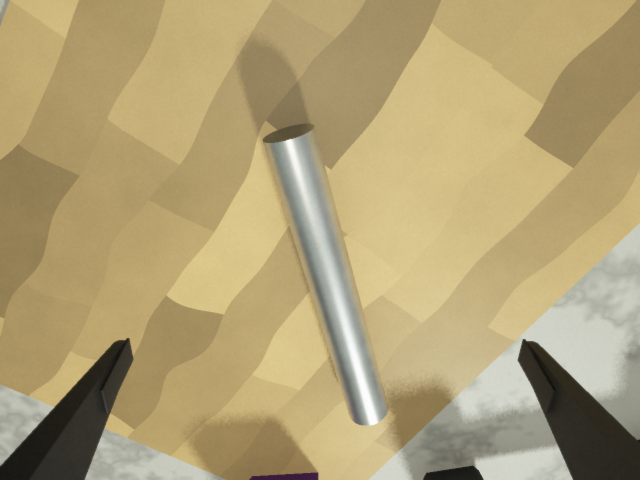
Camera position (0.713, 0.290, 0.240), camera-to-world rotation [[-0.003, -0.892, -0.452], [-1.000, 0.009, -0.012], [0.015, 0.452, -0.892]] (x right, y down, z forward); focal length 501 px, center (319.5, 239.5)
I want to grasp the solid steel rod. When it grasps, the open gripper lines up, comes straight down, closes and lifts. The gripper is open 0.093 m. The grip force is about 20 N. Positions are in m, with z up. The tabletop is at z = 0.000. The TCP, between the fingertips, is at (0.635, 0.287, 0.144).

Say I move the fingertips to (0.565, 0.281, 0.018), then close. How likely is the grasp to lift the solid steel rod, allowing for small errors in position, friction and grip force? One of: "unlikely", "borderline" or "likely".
borderline

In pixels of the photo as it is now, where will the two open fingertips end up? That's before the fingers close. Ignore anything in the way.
(243, 298) and (419, 299)

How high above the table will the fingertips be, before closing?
0.018 m

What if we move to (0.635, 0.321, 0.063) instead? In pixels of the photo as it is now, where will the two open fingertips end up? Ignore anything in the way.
(110, 212) and (353, 213)

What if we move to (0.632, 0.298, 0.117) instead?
(126, 297) and (445, 298)

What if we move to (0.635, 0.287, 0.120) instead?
(159, 292) and (488, 294)

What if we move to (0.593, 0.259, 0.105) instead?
(269, 369) and (535, 369)

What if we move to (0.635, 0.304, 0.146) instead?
(54, 355) and (450, 355)

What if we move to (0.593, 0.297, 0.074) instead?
(182, 319) and (413, 319)
